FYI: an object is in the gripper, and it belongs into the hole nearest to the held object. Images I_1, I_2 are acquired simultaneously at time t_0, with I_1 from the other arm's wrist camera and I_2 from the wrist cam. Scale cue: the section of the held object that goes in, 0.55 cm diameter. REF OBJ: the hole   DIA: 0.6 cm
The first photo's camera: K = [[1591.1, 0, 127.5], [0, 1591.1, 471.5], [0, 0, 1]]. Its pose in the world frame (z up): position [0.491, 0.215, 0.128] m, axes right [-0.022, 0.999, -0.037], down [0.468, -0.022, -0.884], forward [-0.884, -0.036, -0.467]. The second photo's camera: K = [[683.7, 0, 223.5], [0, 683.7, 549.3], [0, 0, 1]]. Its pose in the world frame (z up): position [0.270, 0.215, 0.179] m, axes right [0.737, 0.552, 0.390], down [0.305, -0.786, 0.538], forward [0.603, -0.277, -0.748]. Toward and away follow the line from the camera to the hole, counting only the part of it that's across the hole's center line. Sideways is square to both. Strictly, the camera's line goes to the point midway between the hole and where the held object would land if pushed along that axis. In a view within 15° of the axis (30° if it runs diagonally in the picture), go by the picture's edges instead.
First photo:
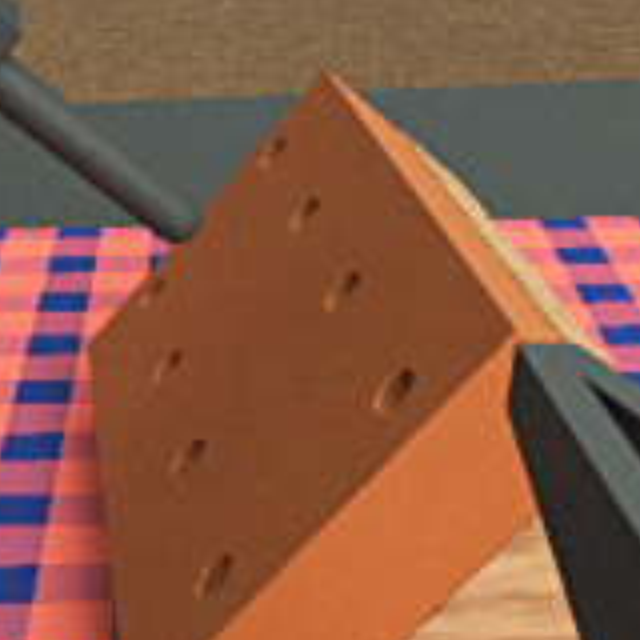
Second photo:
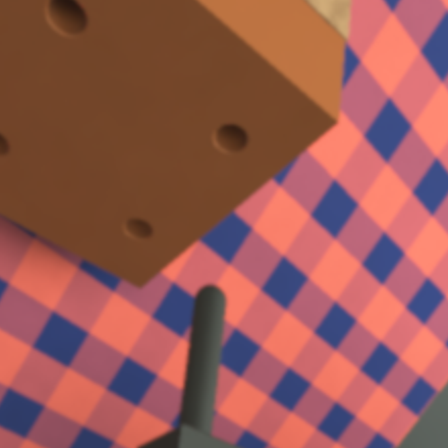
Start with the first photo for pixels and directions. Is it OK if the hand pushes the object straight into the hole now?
Yes. It's lined up and straight, so push it straight in.
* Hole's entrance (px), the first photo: (394, 390)
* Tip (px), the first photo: (195, 234)
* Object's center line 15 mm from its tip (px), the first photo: (89, 150)
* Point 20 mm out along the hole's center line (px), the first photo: (267, 289)
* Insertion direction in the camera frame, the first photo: [0.77, 0.54, 0.34]
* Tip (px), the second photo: (212, 287)
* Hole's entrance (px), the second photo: (231, 139)
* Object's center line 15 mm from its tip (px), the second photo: (202, 368)
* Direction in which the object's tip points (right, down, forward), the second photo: [0.10, -0.96, 0.25]
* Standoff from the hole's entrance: 30.6 mm
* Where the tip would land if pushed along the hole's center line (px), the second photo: (230, 139)
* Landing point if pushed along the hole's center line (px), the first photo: (393, 390)

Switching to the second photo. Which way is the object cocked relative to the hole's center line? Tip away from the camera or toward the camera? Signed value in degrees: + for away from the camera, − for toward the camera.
0
